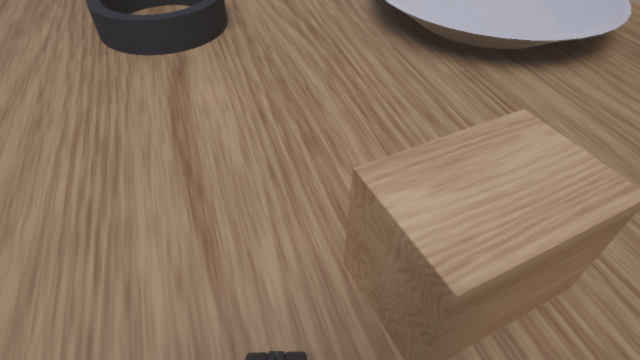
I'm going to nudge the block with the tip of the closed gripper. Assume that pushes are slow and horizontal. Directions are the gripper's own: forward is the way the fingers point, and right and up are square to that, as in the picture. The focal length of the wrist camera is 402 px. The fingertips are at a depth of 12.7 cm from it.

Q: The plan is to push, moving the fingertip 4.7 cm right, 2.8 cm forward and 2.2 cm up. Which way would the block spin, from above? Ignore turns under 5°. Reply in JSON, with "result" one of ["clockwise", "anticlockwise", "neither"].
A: {"result": "clockwise"}

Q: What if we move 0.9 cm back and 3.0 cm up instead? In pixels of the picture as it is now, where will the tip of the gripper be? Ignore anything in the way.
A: [272, 279]
